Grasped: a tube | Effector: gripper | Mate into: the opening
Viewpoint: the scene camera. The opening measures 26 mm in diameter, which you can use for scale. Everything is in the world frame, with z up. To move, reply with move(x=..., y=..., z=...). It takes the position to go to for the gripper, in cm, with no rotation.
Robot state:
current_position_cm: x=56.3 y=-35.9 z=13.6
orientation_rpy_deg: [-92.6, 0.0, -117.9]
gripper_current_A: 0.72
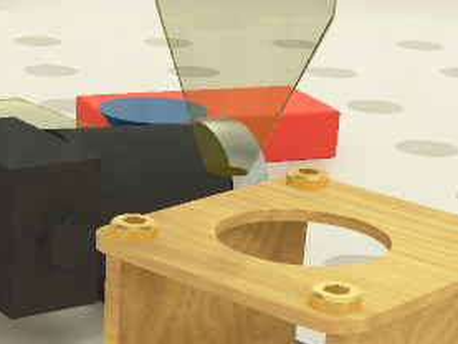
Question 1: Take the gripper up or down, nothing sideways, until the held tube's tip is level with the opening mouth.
move(x=56.3, y=-35.9, z=12.6)
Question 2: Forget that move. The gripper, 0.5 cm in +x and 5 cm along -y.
move(x=56.8, y=-40.9, z=13.6)
